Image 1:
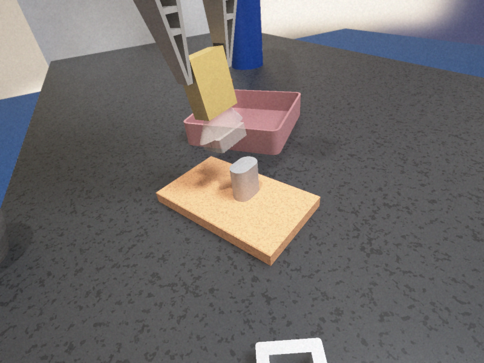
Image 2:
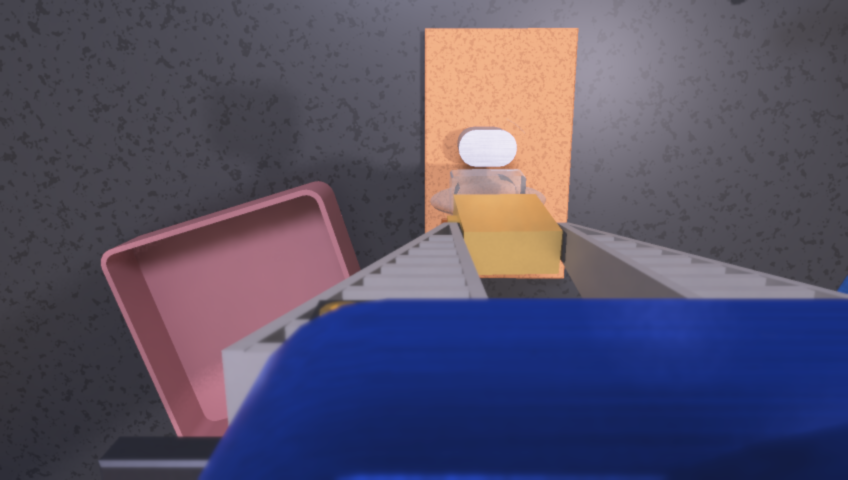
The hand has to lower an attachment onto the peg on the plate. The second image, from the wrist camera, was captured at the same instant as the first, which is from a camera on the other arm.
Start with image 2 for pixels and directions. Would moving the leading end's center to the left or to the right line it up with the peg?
Right

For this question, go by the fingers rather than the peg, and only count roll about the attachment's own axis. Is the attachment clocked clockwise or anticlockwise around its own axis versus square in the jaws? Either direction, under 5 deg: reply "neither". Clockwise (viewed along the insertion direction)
neither

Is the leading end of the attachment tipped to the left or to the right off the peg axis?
Left

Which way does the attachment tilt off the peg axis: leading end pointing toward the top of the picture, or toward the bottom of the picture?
Up

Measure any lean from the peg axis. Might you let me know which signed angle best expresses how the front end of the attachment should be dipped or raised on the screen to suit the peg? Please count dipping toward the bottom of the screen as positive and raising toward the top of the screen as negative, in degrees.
+8°

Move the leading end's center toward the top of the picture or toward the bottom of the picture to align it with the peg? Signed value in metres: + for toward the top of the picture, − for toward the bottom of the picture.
0.017
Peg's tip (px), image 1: [243, 164]
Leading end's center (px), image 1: [226, 142]
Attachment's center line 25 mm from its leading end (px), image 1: [216, 111]
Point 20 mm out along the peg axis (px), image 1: [241, 141]
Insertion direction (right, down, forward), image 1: [0.09, 0.80, 0.59]
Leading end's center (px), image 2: [484, 193]
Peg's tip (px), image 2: [487, 148]
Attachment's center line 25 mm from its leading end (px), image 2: [493, 212]
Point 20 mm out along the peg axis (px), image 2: [491, 152]
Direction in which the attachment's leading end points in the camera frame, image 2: [-0.04, -0.36, 0.93]
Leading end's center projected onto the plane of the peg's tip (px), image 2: [482, 188]
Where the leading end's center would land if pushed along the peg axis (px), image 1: [228, 157]

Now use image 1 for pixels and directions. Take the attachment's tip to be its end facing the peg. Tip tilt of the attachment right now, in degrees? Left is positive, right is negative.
-8°

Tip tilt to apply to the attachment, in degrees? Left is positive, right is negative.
+8°

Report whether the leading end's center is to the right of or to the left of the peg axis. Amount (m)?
Left, 0.011 m

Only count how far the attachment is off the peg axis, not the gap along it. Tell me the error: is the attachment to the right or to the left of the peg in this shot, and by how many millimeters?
To the left, 11 millimeters
